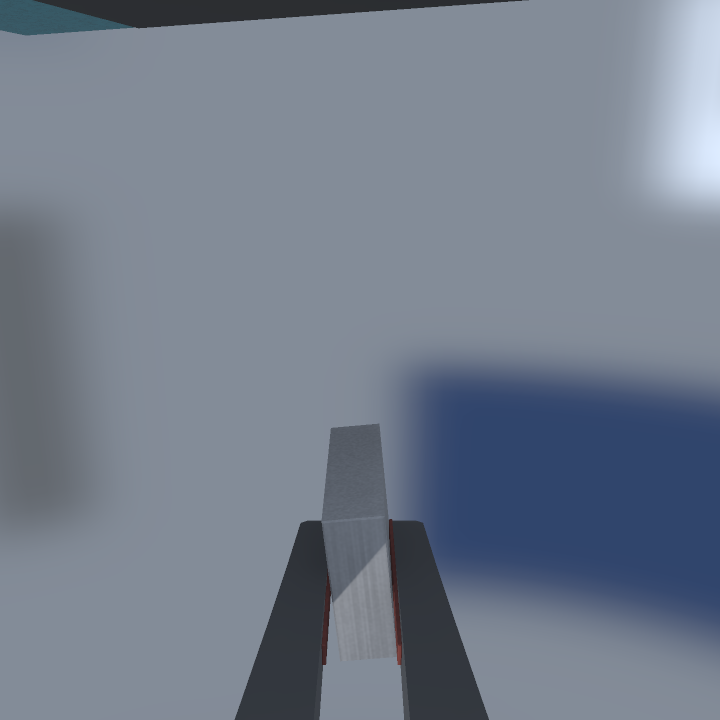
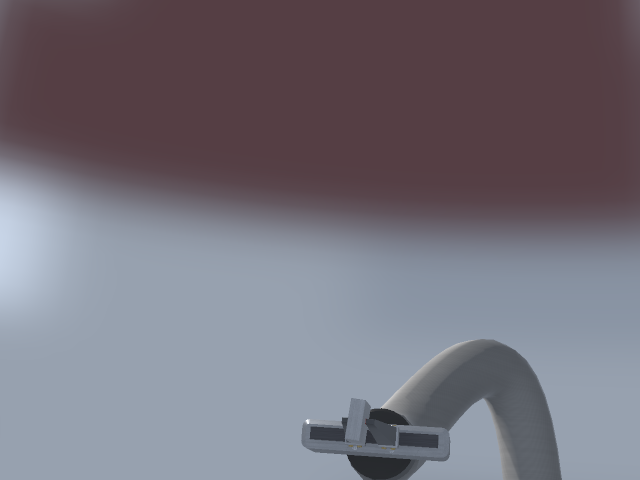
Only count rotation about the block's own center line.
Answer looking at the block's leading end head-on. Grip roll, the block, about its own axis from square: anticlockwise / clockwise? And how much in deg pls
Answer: 6 degrees clockwise
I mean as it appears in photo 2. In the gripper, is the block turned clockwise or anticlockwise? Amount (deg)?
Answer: 6 degrees clockwise
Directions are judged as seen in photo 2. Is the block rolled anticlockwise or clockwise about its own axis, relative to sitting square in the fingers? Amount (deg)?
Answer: 6 degrees clockwise
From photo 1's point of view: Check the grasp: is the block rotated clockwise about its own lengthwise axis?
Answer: no
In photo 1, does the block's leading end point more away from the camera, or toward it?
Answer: away
